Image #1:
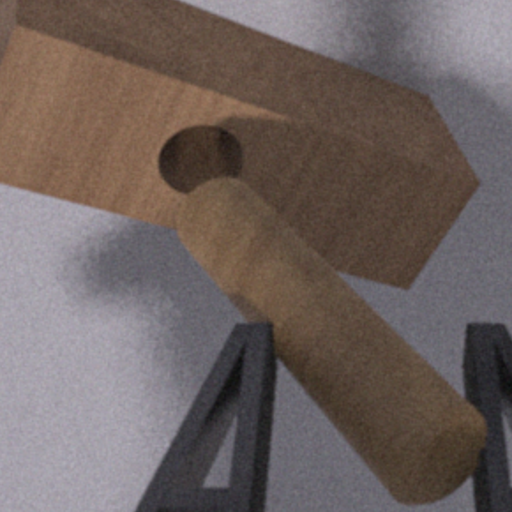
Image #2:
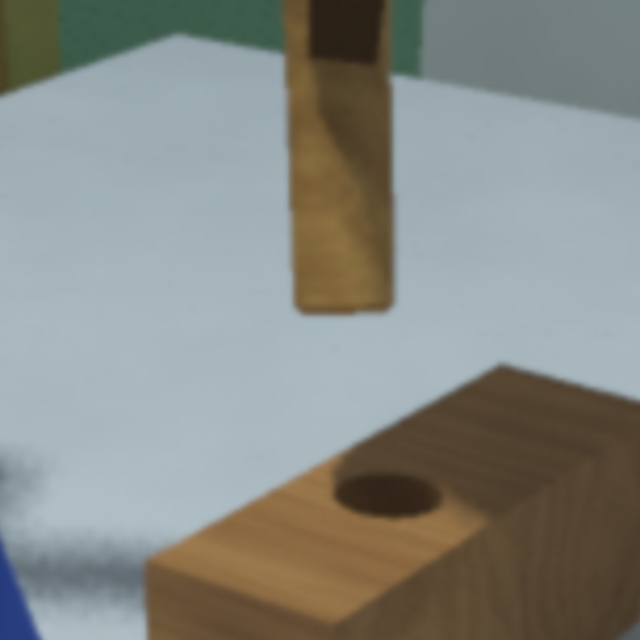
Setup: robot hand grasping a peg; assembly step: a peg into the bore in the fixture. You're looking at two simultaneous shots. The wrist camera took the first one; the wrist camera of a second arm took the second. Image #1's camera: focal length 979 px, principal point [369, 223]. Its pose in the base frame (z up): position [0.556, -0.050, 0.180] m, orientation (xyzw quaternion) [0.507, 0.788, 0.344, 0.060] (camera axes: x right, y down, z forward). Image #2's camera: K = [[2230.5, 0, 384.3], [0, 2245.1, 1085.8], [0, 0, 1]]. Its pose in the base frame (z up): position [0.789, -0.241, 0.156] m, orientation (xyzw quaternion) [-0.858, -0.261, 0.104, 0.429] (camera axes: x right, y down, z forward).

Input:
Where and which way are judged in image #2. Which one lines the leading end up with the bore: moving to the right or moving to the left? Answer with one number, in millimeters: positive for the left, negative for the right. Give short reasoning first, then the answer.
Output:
Leading end at [344, 314], bore at [388, 495]
Gap along the axis ≈ 24.2 mm
Pushed straight in, it lands at [338, 493]
Its miss has a component of 49.5 px to the left
Scale that way ≈ 7.35 px/mm
Offset = 49.5 / 7.35 = 6.7 mm
=> -6.7
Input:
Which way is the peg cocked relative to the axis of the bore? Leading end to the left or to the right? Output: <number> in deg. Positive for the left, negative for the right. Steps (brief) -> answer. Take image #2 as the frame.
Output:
Leading end at [344, 314]
20 mm back along its center line: [340, 145]
If it were straight, that would be at [350, 151]
The difference has a component of 10.9 px to the left
At about 8.0 px/mm, that's 10.9 / 8.0 = 1.4 mm
Its back end leans asin(1.4 / 20) = 4° that way, so its leading end points to the right
=> -4
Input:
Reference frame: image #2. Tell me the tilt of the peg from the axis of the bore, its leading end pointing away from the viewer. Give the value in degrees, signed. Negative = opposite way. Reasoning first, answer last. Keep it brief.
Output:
If it were straight, the peg would be seen about 71° from end-on
It's seen about 89° from end-on
Its back end leans 89 - 71 = 18° away from the viewer, so its leading end points toward the viewer
=> -18
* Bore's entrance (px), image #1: [201, 161]
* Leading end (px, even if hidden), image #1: [214, 212]
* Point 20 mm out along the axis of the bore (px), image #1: [216, 229]
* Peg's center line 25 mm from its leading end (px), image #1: [290, 296]
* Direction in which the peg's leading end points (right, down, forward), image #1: [-0.53, -0.46, 0.71]
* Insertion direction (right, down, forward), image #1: [-0.25, -0.60, 0.76]
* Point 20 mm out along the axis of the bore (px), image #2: [395, 349]
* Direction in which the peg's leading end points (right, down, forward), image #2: [0.02, 0.94, 0.34]
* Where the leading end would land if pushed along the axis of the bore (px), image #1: [195, 129]
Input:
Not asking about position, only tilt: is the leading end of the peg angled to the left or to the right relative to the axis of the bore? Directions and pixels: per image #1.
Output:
Left
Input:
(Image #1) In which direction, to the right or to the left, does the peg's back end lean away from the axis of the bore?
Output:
Right
